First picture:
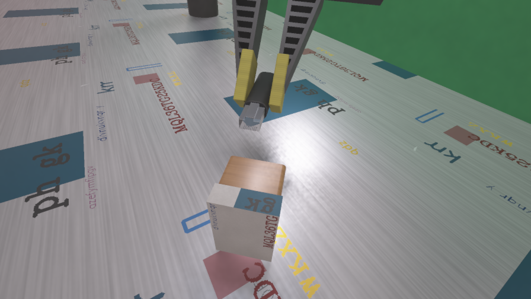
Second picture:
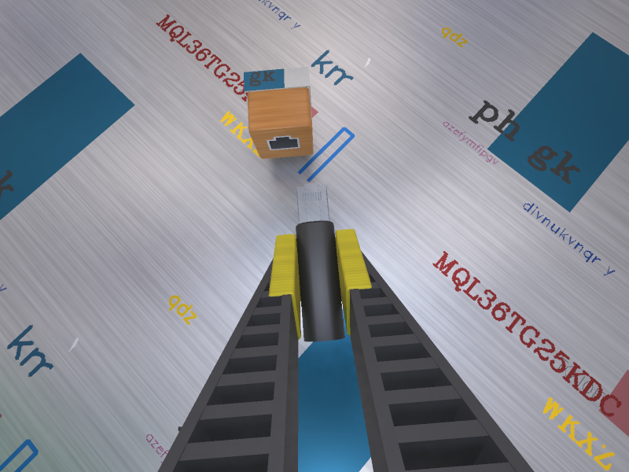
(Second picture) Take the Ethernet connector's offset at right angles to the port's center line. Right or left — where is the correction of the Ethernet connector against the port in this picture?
Left
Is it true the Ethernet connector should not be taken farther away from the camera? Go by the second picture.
No
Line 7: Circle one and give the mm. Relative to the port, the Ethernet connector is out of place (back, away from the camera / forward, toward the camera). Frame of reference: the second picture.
Forward, toward the camera, 11.6 mm
